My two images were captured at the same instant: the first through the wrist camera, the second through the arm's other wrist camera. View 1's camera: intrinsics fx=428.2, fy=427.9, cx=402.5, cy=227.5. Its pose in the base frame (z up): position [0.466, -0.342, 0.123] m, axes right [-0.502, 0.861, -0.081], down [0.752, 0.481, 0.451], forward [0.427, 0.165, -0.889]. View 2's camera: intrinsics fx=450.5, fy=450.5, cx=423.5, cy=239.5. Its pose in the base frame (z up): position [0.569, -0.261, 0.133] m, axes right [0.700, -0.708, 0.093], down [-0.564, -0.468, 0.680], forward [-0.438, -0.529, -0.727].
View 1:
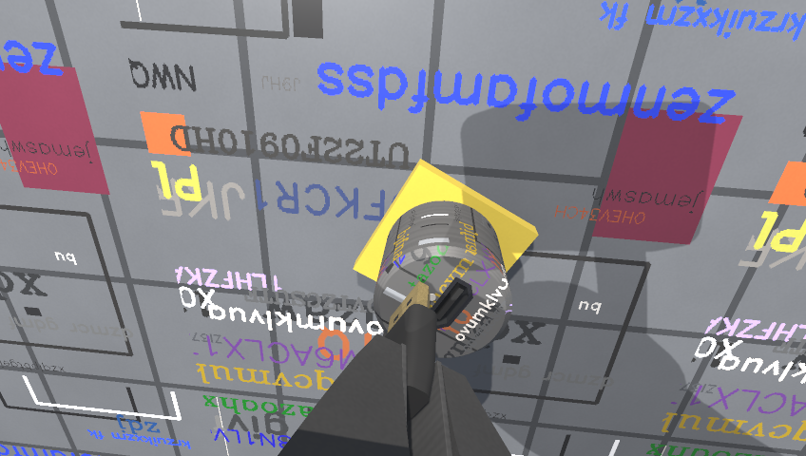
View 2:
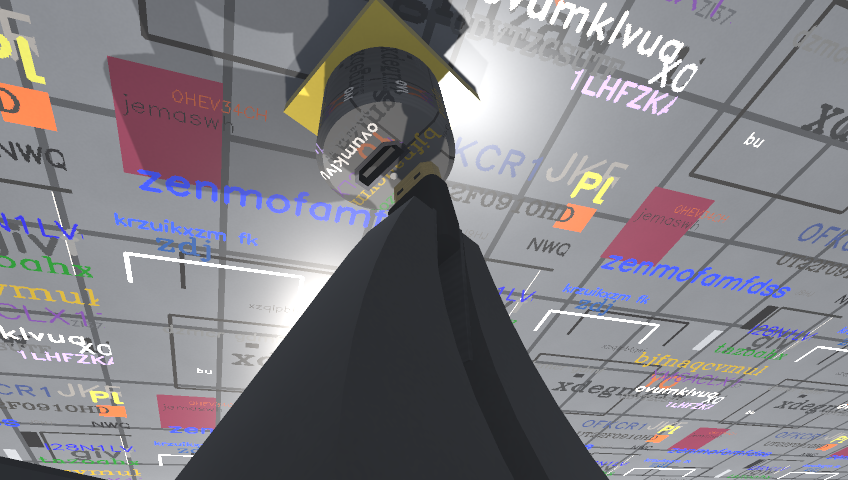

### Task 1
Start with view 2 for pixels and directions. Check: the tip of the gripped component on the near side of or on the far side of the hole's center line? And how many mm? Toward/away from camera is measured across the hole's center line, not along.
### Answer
4.3 mm to the far side

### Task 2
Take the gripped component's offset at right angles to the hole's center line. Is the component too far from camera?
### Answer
Yes

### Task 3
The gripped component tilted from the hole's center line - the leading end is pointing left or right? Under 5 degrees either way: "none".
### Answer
none

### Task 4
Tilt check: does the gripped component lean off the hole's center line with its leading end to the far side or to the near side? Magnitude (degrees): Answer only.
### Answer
3 degrees to the far side

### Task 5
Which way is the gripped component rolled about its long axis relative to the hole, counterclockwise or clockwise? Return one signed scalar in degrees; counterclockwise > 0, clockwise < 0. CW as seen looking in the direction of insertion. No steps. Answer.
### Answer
-1

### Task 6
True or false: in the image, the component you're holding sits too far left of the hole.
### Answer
False
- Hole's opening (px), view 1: (449, 306)
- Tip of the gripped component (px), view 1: (412, 303)
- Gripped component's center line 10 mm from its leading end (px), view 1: (408, 331)
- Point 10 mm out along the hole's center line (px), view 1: (450, 332)
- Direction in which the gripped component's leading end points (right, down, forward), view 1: [0.10, -0.50, 0.86]
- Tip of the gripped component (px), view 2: (413, 179)
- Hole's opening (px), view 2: (378, 164)
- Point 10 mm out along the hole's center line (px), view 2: (379, 187)
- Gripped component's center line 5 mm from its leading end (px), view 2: (415, 190)
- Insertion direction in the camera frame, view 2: [-0.09, -0.68, 0.73]
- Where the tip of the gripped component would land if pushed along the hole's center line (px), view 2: (412, 175)
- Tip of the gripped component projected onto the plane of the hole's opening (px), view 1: (412, 298)
